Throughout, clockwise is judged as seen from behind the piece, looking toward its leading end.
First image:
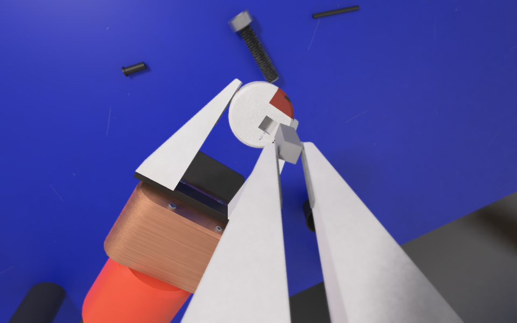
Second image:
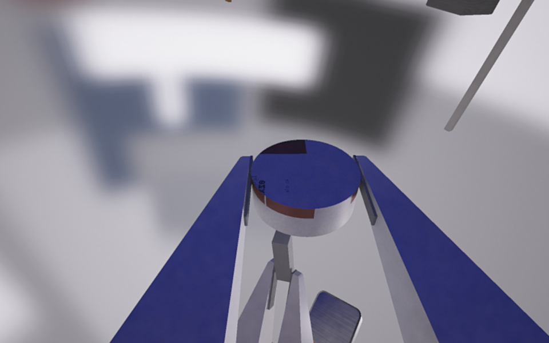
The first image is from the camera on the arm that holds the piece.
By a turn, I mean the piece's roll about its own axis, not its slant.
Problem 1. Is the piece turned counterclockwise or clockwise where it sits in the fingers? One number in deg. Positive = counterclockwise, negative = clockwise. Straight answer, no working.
-21

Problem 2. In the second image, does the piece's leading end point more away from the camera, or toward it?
toward
